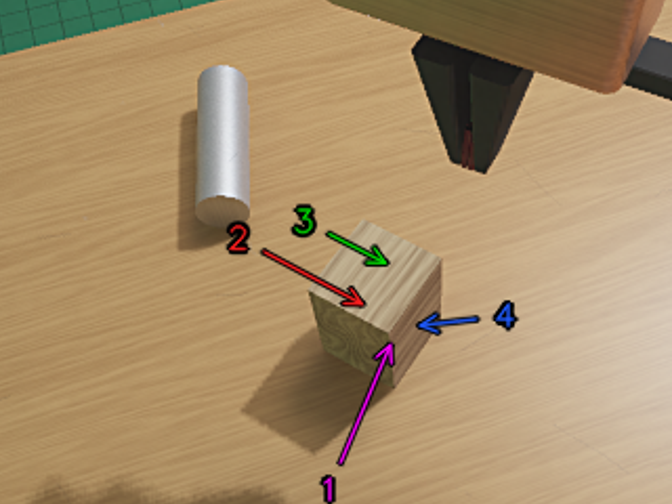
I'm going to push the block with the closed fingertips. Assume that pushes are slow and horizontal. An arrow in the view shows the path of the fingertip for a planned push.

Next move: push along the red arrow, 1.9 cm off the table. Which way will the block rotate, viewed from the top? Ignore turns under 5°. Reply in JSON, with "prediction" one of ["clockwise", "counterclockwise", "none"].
{"prediction": "none"}
